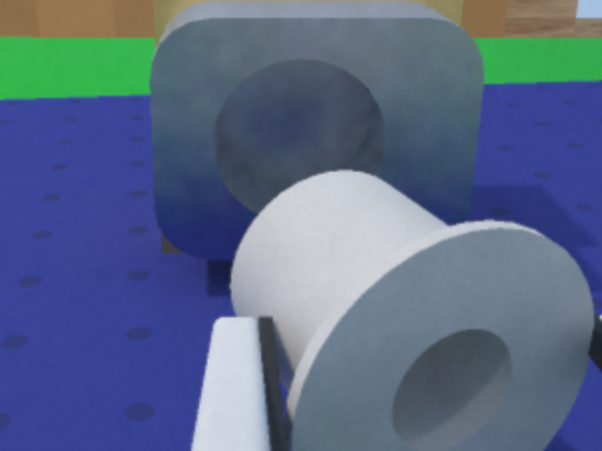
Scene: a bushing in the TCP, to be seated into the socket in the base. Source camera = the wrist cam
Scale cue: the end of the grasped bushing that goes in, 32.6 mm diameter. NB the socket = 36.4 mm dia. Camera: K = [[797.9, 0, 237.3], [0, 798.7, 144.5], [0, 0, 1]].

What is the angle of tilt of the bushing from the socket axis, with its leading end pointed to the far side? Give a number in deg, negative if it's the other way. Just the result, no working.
-7

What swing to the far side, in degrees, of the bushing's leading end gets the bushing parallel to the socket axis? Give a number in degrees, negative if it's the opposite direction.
7

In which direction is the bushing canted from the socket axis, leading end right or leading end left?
Left

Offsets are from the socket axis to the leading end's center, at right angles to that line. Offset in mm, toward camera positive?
-5 mm
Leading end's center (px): (326, 266)
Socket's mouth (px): (299, 144)
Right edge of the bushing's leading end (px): (412, 224)
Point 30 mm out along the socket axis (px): (314, 200)
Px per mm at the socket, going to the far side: 4.5
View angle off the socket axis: 20 degrees
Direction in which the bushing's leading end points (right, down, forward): [-0.38, -0.33, 0.87]
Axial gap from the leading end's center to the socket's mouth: 45 mm
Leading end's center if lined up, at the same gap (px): (325, 238)
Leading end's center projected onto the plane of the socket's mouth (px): (300, 165)
